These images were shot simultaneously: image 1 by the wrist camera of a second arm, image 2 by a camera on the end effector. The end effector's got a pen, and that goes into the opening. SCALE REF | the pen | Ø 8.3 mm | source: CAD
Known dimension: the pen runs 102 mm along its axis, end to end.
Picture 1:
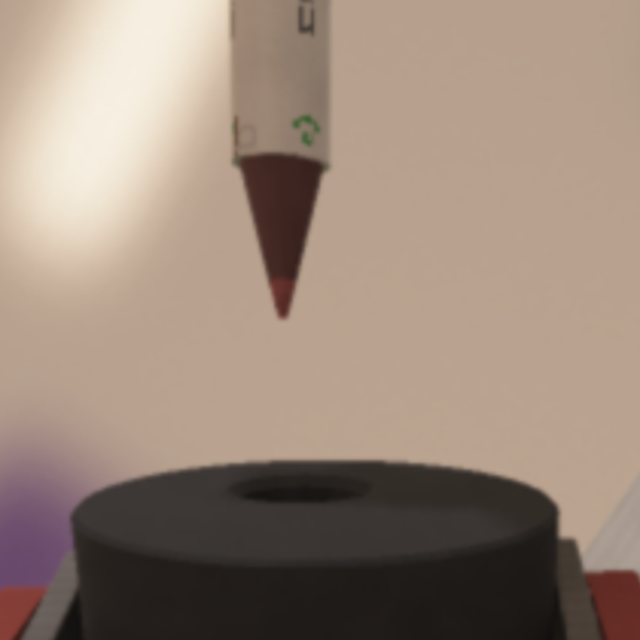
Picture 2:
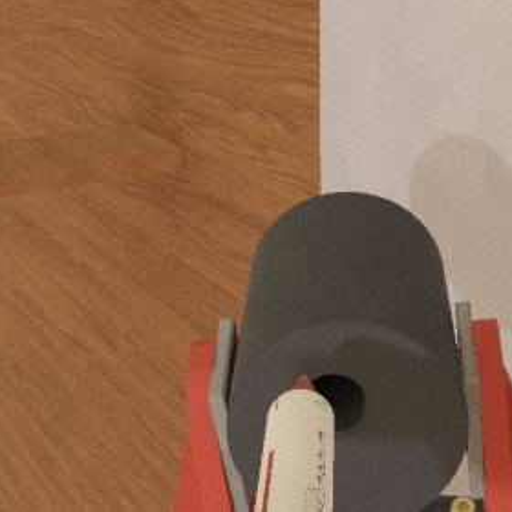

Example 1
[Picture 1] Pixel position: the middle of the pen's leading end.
(282, 318)
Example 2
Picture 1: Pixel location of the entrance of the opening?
(301, 488)
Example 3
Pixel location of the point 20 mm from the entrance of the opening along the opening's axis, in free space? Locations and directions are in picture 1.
(292, 211)
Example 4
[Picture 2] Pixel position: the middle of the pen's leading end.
(304, 378)
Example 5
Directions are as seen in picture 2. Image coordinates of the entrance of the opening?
(333, 406)
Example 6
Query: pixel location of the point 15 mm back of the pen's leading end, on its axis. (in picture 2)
(299, 431)
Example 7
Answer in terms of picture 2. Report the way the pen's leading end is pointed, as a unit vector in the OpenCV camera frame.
[-0.02, -0.13, 0.99]
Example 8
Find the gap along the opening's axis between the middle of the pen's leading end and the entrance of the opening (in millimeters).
12.0 mm
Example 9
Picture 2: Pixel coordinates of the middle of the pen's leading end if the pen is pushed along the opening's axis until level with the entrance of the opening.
(307, 330)
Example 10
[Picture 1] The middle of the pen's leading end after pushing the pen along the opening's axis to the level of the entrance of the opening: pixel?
(288, 459)
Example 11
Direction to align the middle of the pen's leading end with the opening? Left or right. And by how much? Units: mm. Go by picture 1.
right, 1.0 mm
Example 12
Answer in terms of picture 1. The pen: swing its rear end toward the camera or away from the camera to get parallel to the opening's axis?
toward
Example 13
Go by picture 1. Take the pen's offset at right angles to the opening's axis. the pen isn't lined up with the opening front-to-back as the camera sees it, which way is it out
back, away from the camera
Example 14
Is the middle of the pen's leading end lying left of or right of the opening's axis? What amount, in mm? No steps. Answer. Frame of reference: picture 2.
left, 4.2 mm
